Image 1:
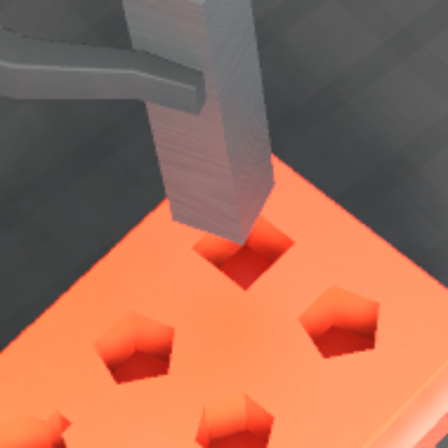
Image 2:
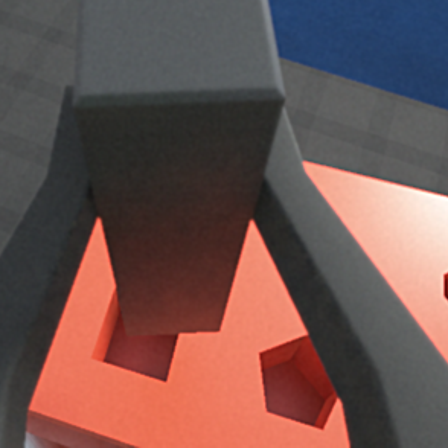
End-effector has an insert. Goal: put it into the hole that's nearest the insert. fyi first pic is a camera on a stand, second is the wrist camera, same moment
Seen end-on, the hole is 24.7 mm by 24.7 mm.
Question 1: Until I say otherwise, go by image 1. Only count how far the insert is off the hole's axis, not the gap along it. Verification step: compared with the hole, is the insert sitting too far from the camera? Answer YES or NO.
NO
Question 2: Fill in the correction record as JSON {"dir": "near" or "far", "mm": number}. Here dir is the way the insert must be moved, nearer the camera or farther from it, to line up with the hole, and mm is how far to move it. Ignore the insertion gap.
{"dir": "far", "mm": 7.4}
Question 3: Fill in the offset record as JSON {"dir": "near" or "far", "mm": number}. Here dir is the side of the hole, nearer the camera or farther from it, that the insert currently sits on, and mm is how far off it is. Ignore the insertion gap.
{"dir": "near", "mm": 7.4}
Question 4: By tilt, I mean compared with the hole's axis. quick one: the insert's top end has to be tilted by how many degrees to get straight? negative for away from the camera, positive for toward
+3°
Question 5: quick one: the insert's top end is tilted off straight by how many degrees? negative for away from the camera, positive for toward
-3°
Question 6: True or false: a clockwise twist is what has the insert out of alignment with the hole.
False
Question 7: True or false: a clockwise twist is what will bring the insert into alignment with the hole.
True
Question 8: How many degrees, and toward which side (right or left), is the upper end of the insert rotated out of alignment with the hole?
3° to the left
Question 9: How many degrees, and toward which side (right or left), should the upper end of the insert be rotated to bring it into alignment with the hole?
3° to the right
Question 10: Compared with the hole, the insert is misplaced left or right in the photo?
Left
